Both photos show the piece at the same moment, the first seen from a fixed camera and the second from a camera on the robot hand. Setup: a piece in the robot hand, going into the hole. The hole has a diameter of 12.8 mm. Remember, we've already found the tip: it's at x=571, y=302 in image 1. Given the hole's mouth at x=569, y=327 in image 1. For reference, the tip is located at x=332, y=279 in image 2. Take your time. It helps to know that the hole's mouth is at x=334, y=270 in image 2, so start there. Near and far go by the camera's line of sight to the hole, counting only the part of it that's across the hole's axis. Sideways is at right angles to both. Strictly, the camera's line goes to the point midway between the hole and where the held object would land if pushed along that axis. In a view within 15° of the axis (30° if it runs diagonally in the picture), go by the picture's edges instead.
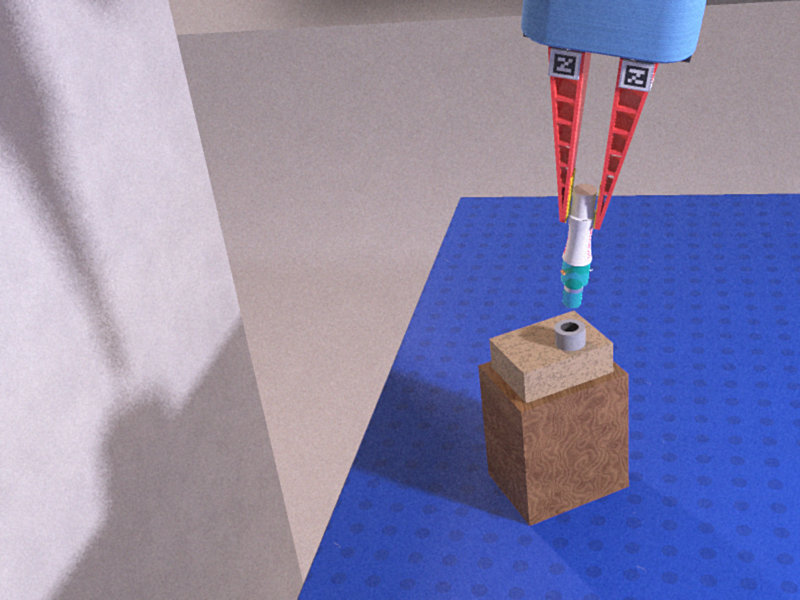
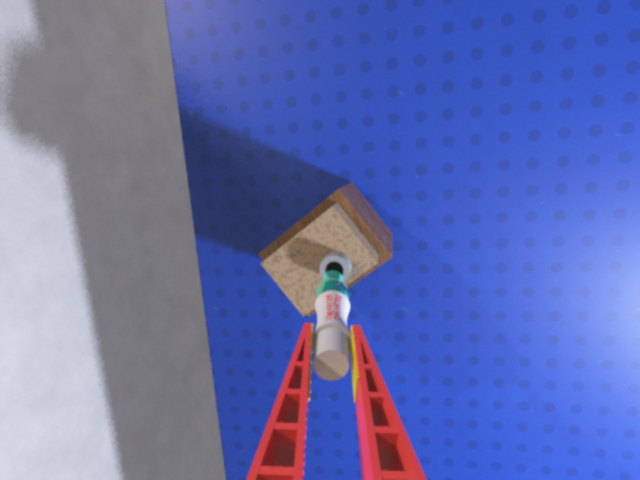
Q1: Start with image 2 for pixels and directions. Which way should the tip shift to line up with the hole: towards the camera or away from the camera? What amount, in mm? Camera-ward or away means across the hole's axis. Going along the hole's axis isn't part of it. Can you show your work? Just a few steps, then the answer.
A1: Image 2: tip at x=332, y=279, hole at x=334, y=270
Image 1: tip at x=571, y=302, hole at x=569, y=327
Let g be the gap along the axis, d the offset away from image 2's camera, and s the offset to the right in image 2
s ≈ 1.7 mm
In image 2 it looks 5.2 mm out along the axis: 0.31 g + 0.95 d - 0.01 s = 5.2
In image 1 it looks 16.3 mm out along the axis: 0.85 g - 0.44 d - 0.31 s = 16.3
Solving: g = 19.4 mm, d = -0.8 mm
Answer: away, 0.8 mm

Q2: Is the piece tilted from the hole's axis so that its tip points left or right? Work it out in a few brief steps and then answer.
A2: Tip at x=332, y=279
50 mm back along its center line: x=332, y=318
If it were straight, that would be at x=318, y=308
The difference has a component of 17.0 px right
At about 2.0 px/mm, that's 17.0 / 2.0 = 8.5 mm
Its rear end leans asin(8.5 / 50) = 10° that way, so its tip points left
Answer: left

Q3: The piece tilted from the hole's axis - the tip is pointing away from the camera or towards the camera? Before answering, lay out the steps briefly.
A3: Tip at x=332, y=279
50 mm back along its center line: x=332, y=318
If it were straight, that would be at x=318, y=308
The difference has a component of 2.5 px away from the camera
At about 1.84 px/mm, that's 2.5 / 1.84 = 1.4 mm
Its rear end leans asin(1.4 / 50) = 2° that way, so its tip points towards the camera
Answer: towards
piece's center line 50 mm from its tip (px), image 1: x=579, y=241
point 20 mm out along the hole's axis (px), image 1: x=568, y=302
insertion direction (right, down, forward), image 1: [0.11, 0.86, 0.50]
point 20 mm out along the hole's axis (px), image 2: x=329, y=279
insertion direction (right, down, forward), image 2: [0.18, -0.20, 0.96]
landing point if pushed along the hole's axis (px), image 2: x=337, y=270
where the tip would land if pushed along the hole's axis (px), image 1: x=572, y=327
